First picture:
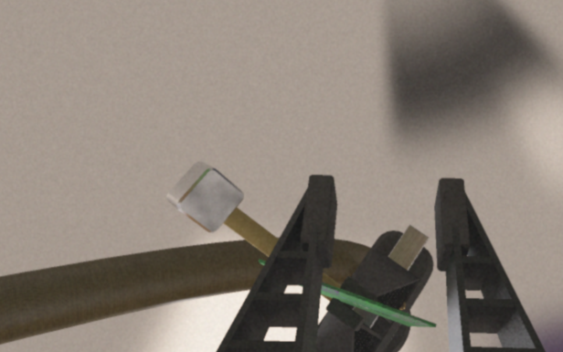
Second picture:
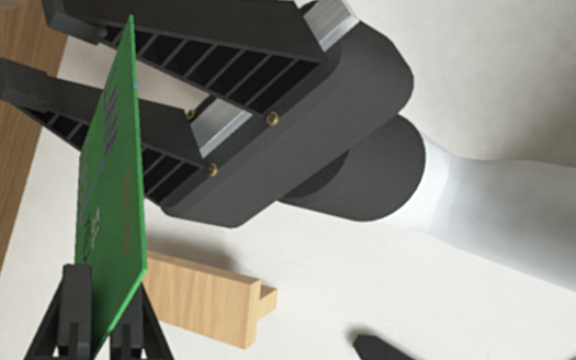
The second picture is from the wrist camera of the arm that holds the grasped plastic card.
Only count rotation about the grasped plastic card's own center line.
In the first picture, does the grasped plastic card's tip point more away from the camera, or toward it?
toward
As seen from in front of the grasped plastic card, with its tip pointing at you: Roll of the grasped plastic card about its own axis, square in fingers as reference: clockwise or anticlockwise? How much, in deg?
anticlockwise, 15.6°
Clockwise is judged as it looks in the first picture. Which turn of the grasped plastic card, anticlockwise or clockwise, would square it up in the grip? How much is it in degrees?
clockwise, 15.6°
